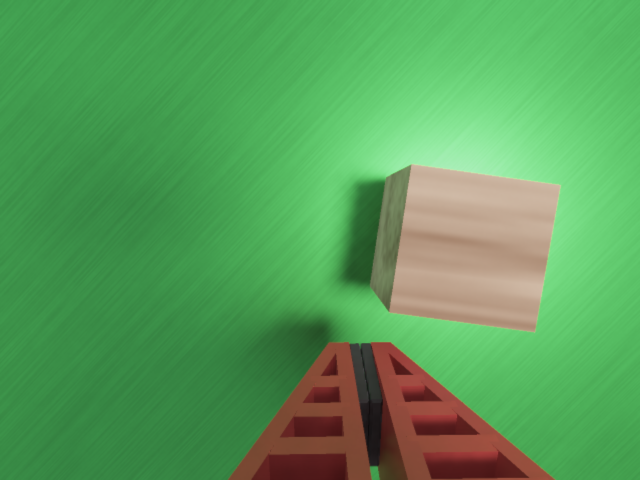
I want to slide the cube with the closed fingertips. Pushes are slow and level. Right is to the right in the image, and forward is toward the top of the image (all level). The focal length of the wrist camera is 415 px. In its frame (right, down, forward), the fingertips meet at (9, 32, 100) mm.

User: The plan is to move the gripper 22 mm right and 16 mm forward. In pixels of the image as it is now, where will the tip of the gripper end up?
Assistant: (453, 307)

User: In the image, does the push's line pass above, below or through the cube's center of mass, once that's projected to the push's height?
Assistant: Below it

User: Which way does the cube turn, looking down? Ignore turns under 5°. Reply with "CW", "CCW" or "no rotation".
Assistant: CCW
